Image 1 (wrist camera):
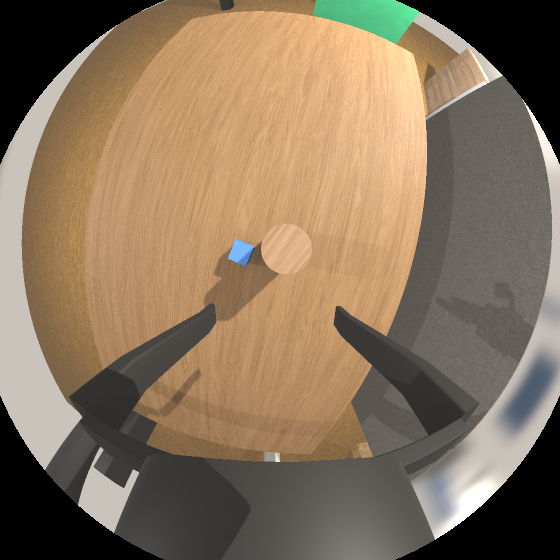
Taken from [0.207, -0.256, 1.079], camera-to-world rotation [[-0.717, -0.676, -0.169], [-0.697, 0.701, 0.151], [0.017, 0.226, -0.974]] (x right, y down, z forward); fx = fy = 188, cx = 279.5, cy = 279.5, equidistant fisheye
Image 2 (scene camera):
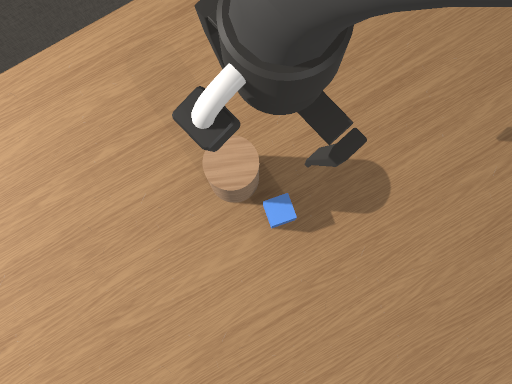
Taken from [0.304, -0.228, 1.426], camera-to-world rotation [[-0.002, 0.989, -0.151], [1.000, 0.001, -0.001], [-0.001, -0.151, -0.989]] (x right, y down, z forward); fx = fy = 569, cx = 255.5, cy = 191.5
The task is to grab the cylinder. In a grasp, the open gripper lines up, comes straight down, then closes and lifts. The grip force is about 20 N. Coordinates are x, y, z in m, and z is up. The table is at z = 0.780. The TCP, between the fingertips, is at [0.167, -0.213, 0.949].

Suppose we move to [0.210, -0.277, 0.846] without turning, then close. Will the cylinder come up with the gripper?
No

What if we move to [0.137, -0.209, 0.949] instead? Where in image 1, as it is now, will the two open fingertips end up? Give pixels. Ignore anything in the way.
[241, 341] and [351, 340]

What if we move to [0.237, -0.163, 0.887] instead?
[165, 280] and [239, 282]

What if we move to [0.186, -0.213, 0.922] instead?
[209, 288] and [313, 290]

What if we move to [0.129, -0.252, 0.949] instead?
[286, 313] and [392, 310]

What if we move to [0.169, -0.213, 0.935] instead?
[219, 305] and [329, 308]

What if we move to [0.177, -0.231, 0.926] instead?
[227, 282] and [334, 284]

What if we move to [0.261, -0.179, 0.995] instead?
[84, 276] and [183, 278]

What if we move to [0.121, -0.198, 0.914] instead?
[252, 339] and [341, 338]
